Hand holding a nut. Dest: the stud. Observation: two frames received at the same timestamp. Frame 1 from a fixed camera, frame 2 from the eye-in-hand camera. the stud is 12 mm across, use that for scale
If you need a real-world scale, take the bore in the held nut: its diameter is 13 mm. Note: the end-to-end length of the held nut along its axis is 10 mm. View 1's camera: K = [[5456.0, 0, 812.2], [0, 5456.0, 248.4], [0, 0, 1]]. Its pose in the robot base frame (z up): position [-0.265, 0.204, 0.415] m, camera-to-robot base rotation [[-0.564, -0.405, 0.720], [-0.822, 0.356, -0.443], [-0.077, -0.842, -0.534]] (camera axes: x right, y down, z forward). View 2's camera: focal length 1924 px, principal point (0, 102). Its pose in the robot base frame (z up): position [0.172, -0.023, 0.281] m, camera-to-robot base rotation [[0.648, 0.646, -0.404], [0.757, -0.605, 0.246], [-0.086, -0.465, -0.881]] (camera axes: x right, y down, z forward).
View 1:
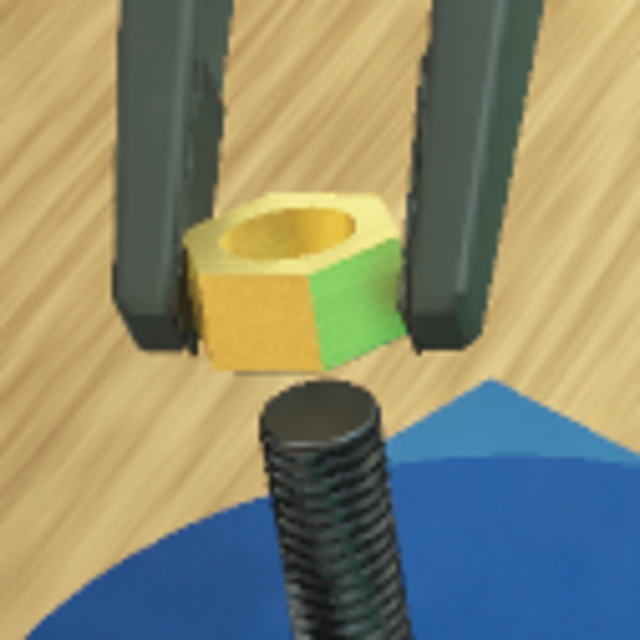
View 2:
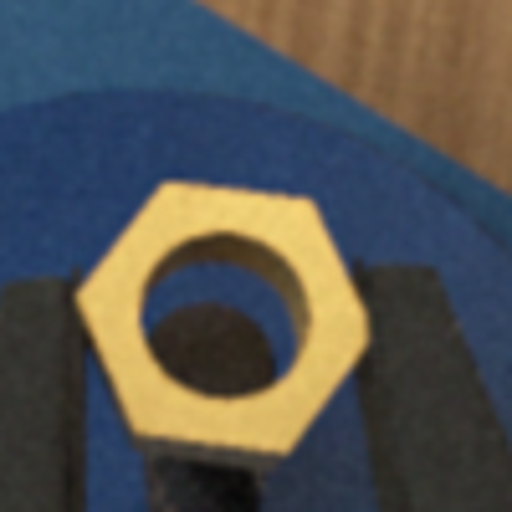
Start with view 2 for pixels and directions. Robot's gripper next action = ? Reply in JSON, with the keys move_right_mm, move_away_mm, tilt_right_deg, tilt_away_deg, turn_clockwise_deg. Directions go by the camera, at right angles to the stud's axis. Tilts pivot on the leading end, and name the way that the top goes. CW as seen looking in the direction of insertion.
{"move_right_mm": -0.6, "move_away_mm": 1.0, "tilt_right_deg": -3, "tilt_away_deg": 9, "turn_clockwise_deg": 0}
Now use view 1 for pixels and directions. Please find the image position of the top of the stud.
(318, 410)
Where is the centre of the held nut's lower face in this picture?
(304, 332)
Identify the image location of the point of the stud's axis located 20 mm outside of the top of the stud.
(291, 234)
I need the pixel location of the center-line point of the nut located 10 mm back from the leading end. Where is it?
(289, 235)
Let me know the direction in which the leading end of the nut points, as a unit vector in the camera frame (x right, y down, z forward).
[0.11, 0.92, 0.38]
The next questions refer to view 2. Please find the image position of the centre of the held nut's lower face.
(215, 341)
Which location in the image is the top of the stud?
(207, 364)
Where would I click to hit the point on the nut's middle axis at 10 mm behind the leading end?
(224, 315)
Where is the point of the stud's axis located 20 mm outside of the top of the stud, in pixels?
(209, 272)
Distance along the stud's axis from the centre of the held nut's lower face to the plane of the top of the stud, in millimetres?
8.3 mm
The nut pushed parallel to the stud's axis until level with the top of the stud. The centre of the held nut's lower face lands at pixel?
(214, 376)
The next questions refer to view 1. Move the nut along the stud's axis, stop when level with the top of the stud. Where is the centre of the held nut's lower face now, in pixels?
(315, 404)
